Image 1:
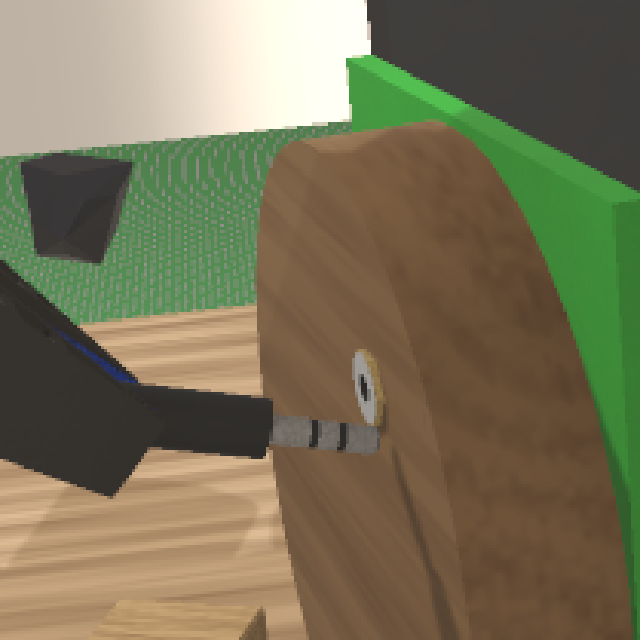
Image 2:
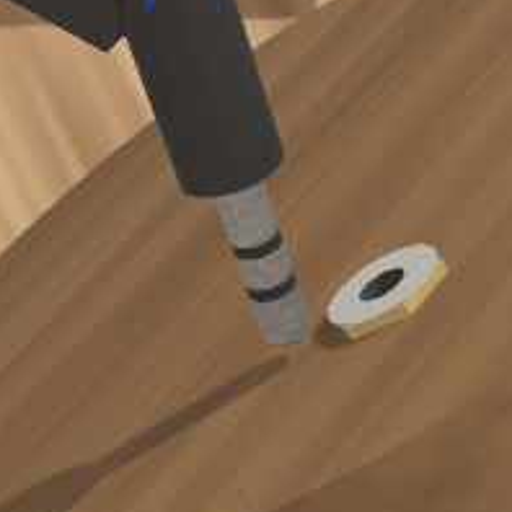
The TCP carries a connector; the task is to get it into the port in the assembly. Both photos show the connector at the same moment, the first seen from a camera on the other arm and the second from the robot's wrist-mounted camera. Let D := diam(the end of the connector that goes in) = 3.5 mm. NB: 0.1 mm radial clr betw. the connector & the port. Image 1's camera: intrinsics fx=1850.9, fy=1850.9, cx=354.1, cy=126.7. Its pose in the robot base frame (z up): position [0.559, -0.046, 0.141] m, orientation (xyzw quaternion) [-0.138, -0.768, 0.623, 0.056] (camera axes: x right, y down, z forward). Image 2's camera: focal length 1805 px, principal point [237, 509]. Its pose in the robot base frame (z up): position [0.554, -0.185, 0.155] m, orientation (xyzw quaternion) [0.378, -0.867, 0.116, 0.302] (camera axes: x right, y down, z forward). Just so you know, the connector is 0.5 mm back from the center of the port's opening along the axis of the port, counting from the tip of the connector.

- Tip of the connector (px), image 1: [377, 440]
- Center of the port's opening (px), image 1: [364, 387]
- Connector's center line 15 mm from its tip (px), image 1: [257, 427]
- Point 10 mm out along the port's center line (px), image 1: [287, 402]
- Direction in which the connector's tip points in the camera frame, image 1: [0.97, 0.14, 0.22]
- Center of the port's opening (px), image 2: [382, 284]
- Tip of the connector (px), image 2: [288, 335]
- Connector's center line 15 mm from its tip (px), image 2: [227, 154]
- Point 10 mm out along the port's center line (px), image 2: [310, 171]
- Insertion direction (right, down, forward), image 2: [0.53, 0.73, 0.44]
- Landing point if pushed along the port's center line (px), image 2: [292, 341]
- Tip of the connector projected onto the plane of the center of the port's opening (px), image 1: [381, 440]
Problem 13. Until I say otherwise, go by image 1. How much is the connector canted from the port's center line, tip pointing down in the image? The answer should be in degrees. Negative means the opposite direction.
16
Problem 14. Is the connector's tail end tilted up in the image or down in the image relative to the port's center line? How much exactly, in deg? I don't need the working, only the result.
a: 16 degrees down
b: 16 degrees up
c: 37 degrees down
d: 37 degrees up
b
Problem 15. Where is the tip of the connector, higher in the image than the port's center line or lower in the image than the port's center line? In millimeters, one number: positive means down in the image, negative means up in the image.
6.7
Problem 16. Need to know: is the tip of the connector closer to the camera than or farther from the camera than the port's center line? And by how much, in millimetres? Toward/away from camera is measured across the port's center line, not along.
3.6 mm closer
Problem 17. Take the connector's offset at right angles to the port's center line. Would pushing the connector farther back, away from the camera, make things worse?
No
